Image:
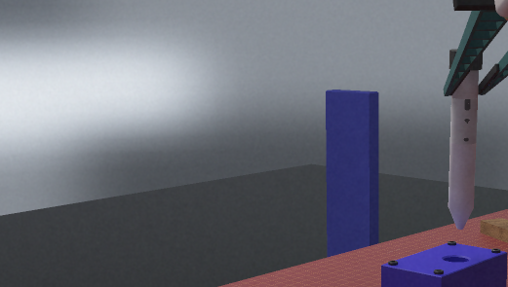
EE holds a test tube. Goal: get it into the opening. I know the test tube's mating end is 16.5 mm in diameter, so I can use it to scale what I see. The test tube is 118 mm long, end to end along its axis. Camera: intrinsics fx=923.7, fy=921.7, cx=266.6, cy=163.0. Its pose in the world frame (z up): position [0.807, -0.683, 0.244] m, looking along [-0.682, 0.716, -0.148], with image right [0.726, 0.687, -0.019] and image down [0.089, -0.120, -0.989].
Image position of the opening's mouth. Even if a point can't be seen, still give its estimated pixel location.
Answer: [456, 258]
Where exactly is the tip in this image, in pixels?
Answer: [460, 228]
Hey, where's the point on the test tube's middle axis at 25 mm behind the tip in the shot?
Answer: [461, 192]
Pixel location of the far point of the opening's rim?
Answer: [456, 255]
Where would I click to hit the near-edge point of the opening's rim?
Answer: [456, 261]
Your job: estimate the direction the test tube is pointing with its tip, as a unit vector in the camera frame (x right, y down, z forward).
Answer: [0.01, 0.98, 0.22]
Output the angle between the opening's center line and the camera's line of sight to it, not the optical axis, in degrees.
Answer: 76
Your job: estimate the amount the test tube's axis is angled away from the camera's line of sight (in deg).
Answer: 74
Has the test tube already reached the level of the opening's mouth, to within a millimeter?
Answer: no
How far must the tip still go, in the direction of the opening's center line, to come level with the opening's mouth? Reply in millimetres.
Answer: 19.8 mm
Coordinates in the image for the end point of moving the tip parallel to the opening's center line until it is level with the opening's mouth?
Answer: [459, 257]
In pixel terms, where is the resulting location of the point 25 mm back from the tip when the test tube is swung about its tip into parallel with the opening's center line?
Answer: [460, 191]
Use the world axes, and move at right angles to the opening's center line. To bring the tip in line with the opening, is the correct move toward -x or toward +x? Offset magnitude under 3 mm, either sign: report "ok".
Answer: ok
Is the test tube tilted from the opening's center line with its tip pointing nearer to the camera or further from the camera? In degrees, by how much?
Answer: 4° further
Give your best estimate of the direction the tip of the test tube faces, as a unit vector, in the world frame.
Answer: [-0.05, 0.05, -1.00]
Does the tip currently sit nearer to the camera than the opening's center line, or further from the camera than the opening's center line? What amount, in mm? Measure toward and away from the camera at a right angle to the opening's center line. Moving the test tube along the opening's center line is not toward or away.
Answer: Hard to tell from this view: somewhere between 6.0 mm nearer and 6.0 mm further. A closer look or another angle would help.
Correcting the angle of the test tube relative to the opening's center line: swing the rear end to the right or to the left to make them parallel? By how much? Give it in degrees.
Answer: 1° left
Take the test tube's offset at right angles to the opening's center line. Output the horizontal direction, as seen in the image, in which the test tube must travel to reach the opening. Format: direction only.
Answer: left
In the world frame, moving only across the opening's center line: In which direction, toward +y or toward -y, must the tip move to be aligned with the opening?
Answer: -y
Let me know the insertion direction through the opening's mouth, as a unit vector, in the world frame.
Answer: [0.00, 0.00, -1.00]
